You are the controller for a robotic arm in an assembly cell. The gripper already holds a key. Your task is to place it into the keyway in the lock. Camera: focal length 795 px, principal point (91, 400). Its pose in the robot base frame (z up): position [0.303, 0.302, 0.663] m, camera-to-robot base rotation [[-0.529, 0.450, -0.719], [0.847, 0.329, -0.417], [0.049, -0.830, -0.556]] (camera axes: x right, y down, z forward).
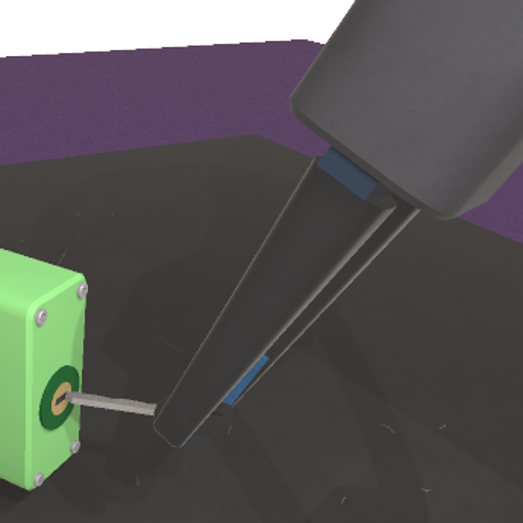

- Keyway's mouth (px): (61, 398)
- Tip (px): (66, 396)
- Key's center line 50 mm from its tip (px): (200, 415)
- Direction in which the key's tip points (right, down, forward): [-0.97, -0.14, 0.17]
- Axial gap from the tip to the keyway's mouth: 1 mm
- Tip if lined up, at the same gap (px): (62, 399)
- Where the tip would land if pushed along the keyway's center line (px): (64, 395)
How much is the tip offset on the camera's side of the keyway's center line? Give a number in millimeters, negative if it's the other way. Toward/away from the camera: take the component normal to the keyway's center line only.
-2
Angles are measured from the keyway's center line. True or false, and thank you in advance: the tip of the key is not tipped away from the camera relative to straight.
True
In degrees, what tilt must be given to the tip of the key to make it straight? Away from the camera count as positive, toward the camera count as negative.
+14°
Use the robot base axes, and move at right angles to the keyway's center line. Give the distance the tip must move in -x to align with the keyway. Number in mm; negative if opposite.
-2
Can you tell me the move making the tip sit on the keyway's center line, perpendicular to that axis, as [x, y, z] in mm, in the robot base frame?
[2.3, 0.0, -0.1]
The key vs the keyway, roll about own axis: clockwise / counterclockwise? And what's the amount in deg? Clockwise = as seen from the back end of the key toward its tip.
Unclear from this view: somewhere between 44° clockwise and 6° clockwise. I'd look again from closer, or from another side.
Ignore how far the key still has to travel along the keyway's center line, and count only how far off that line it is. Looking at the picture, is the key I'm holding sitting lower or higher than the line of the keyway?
higher
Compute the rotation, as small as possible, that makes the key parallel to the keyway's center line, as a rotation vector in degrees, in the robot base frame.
[-1, 0, -19]
